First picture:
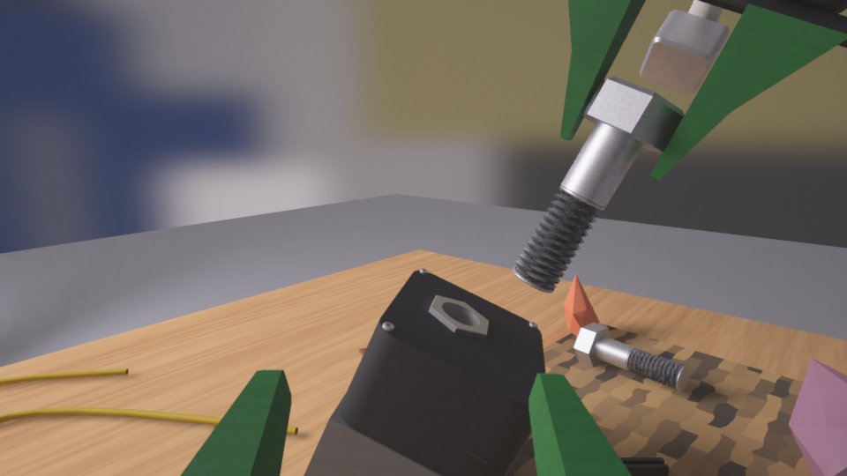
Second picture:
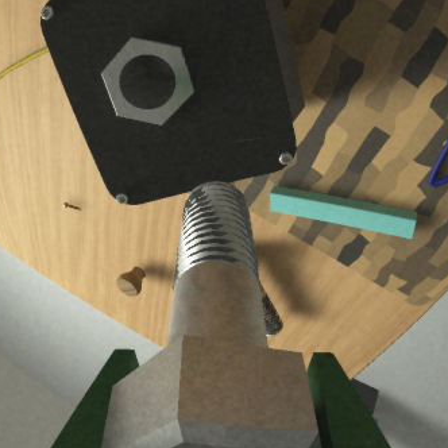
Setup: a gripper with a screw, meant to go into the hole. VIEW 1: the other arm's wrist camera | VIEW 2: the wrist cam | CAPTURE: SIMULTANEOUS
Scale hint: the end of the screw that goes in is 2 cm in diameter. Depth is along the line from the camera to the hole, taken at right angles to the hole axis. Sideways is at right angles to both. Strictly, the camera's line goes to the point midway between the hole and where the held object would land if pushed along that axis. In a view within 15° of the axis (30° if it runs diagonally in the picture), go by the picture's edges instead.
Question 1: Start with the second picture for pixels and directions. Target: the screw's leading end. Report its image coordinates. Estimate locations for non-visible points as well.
(216, 208)
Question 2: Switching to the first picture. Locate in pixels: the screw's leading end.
(532, 281)
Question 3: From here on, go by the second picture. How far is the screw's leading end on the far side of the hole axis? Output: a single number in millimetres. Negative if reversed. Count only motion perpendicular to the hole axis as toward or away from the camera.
18.7
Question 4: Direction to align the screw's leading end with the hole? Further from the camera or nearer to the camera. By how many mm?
Nearer, 18.7 mm
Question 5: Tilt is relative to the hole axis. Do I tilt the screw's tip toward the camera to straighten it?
Yes.
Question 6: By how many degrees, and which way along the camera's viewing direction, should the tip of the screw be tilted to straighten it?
2.5° toward the camera
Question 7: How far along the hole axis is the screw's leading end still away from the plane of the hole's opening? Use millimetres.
42.2 mm
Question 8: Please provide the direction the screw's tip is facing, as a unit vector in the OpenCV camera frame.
[-0.04, -0.56, 0.83]
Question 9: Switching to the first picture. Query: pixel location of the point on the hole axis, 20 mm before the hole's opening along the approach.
(477, 281)
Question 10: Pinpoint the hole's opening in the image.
(460, 314)
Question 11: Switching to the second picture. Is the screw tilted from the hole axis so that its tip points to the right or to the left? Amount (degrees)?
Left, 1.2°
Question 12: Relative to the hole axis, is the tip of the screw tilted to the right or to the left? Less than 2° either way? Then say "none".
none
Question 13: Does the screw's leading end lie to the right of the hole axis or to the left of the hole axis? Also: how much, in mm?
Right, 35.5 mm
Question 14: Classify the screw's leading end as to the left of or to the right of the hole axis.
Right
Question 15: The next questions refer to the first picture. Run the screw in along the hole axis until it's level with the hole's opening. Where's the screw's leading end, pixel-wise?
(488, 361)
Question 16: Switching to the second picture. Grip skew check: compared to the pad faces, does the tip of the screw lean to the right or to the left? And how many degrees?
Left, 1.9°
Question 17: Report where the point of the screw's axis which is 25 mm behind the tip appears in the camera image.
(216, 256)
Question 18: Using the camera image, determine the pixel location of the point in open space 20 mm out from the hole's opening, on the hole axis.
(135, 95)
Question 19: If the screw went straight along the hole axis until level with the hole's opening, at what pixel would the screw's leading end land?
(219, 154)
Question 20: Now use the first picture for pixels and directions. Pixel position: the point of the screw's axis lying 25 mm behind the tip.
(562, 229)
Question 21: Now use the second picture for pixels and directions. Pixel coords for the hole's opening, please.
(147, 82)
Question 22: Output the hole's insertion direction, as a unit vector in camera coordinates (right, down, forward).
[0.00, -0.59, 0.81]
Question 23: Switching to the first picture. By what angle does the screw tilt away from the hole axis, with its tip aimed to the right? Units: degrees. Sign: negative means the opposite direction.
-2.2
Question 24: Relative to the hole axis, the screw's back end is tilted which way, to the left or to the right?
Right
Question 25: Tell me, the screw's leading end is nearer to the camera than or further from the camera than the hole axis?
Nearer
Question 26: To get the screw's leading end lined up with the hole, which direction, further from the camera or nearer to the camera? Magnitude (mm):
Further, 33.6 mm
